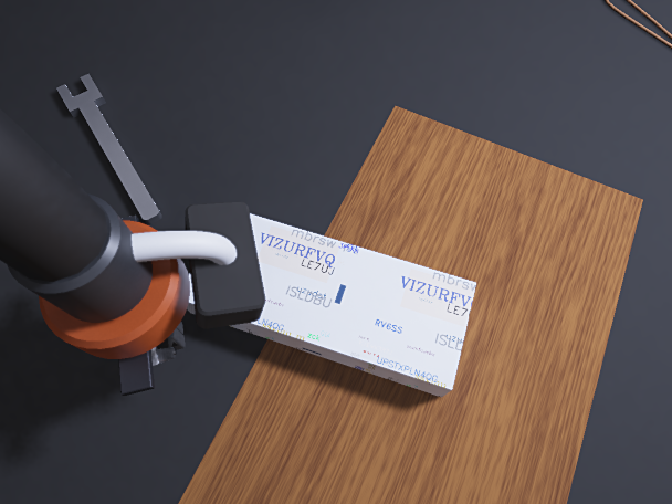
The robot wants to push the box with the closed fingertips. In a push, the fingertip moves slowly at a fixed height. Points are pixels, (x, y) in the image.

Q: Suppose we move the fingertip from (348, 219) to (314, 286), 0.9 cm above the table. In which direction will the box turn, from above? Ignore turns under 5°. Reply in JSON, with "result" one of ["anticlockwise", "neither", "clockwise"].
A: {"result": "anticlockwise"}
